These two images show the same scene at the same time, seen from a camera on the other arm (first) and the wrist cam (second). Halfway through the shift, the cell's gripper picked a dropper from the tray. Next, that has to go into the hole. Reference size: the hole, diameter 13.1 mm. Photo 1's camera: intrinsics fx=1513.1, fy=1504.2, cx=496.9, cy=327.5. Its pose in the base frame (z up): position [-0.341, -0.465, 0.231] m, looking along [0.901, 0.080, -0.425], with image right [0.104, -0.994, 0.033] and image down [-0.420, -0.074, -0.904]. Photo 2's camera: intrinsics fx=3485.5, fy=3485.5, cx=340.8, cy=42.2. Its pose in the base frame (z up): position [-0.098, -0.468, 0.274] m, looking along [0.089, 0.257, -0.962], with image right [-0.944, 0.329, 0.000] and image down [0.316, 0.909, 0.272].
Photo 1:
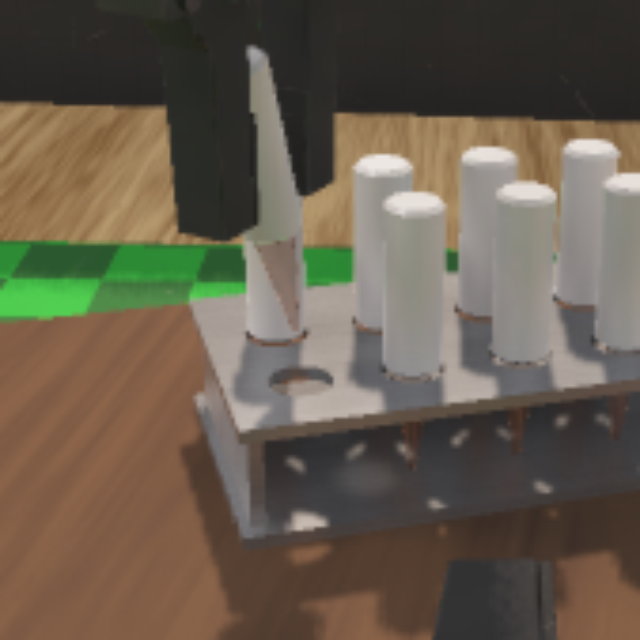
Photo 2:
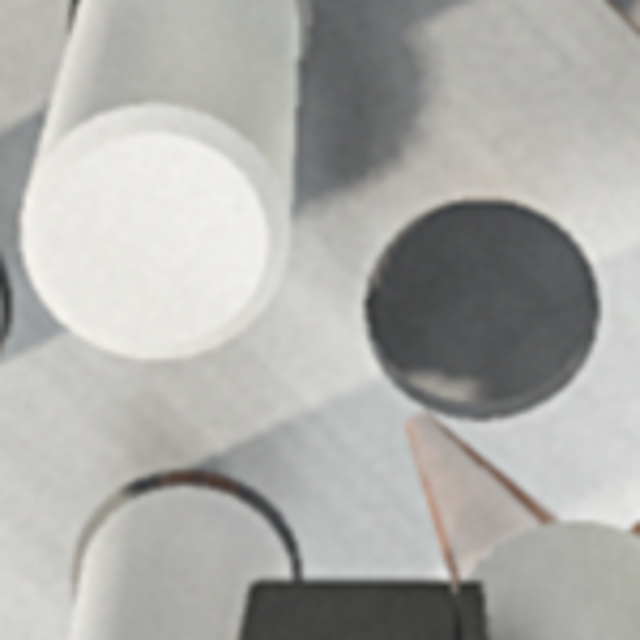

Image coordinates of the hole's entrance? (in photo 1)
[300, 381]
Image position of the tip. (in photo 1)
[295, 329]
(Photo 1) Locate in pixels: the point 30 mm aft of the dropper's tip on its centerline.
[265, 200]
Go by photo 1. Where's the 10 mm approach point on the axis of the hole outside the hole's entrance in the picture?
[299, 335]
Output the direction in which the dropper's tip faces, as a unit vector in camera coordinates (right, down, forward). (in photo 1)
[0.10, 0.79, 0.60]
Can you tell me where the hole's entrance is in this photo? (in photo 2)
[482, 310]
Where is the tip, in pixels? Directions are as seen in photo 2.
[420, 425]
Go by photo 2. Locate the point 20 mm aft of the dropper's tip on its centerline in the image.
[533, 594]
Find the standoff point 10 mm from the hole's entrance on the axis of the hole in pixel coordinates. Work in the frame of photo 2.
[489, 377]
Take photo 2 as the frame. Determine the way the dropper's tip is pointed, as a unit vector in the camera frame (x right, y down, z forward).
[-0.25, -0.30, 0.92]
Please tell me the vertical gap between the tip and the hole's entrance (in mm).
9.1 mm
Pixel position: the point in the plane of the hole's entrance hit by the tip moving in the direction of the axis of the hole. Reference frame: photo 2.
[416, 363]
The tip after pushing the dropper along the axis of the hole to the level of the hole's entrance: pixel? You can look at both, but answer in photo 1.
[296, 370]
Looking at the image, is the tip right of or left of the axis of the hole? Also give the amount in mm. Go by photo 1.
Left, 0.7 mm
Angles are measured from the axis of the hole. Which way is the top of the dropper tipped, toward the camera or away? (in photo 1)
toward
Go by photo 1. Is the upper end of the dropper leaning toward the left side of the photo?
Yes
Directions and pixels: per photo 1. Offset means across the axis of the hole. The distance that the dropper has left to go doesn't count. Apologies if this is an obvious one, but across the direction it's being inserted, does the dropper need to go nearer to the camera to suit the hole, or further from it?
nearer
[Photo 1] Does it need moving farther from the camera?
No.
